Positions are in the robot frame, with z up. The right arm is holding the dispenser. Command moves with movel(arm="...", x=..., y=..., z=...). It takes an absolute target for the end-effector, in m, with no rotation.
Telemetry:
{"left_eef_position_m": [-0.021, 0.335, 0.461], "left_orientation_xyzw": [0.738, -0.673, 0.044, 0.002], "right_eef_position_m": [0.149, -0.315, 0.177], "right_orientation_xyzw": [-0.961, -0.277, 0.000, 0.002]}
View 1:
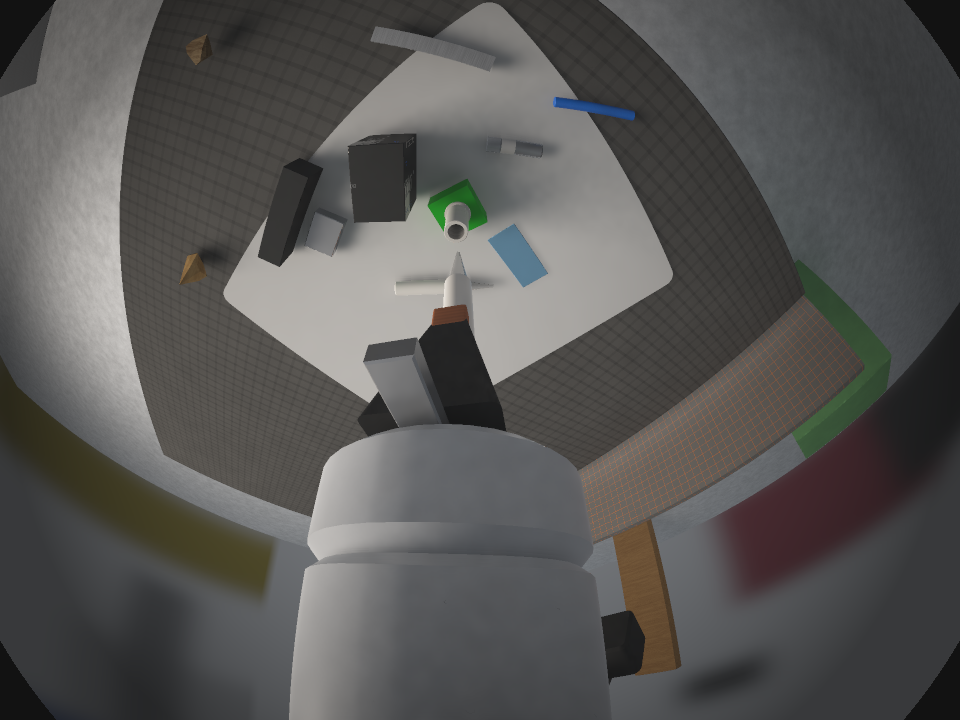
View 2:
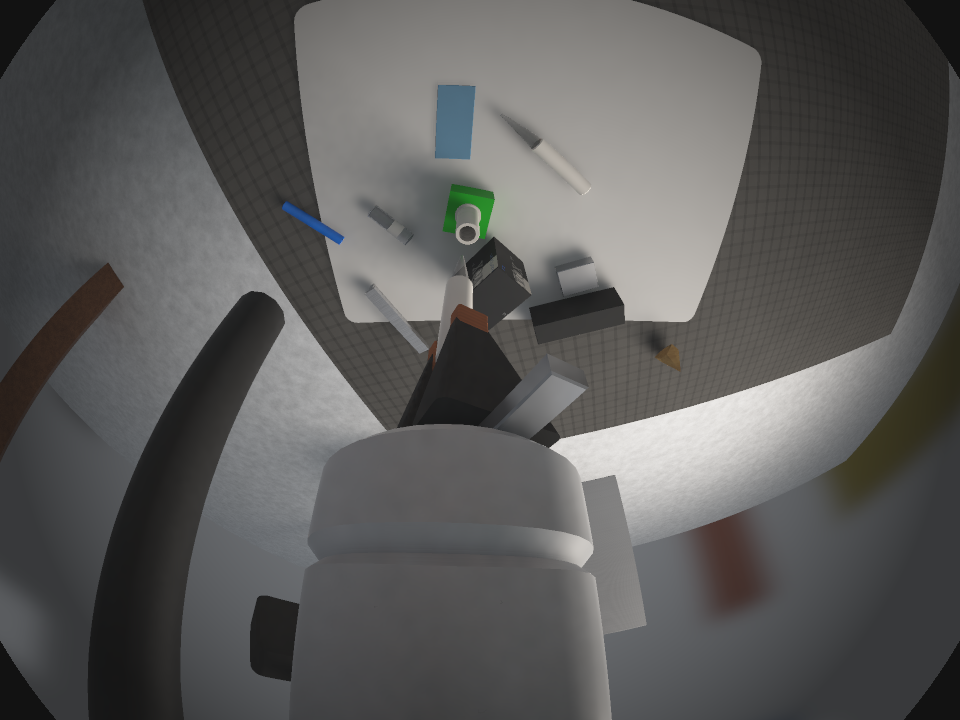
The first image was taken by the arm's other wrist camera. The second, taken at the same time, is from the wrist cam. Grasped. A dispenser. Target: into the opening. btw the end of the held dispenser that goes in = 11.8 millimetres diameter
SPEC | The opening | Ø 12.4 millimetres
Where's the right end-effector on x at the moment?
0.149 m
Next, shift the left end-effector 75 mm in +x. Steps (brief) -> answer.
Now at [-0.021, 0.335, 0.461]
Move by [0.075, 0.000, 0.000]
x: -0.021 + 0.075 = 0.054
y: 0.335 + 0.000 = 0.335
z: 0.461 + 0.000 = 0.461
Final answer: movel(arm="left", x=0.054, y=0.335, z=0.461)
